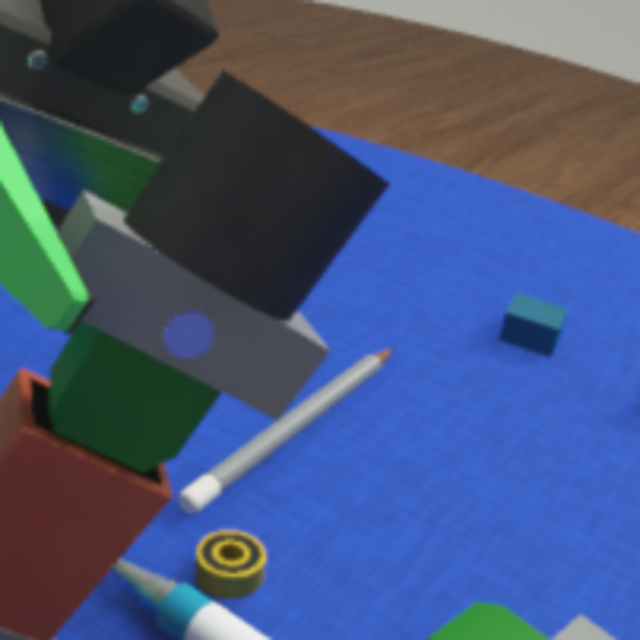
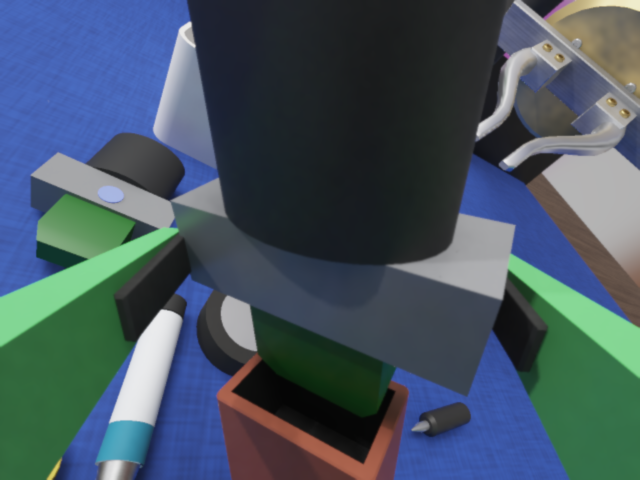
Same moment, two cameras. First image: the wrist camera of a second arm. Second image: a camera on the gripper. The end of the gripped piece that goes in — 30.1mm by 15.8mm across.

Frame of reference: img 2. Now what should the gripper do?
Swing the gripped piece's tail end 6° to the far side, pivoting on its tip. Move the gripped piece 0.4 cm left and 0.4 cm to the near side. Then guide it straight in.
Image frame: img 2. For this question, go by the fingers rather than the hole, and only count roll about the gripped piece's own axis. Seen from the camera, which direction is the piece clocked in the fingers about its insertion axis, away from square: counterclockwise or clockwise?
clockwise
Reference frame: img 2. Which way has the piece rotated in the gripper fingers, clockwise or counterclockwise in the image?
Clockwise
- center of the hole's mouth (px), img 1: (96, 431)
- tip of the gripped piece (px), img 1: (95, 438)
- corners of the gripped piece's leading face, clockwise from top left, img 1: (48, 406), (134, 445), (143, 472), (53, 432)
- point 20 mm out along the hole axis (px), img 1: (146, 366)
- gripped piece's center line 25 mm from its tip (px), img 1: (156, 347)
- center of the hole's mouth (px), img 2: (313, 391)
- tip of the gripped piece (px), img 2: (329, 375)
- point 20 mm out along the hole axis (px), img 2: (313, 325)
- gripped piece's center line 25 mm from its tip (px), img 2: (329, 298)
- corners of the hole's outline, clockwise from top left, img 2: (279, 340), (395, 391), (363, 464), (230, 391)
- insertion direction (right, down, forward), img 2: [-0.01, 0.90, 0.44]
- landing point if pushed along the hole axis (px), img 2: (328, 378)
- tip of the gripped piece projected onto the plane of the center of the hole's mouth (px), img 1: (93, 442)
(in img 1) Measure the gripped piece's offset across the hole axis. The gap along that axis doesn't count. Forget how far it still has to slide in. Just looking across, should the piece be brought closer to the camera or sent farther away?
farther away
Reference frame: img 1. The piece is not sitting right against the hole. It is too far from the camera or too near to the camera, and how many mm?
Too near to the camera, by 5 mm.
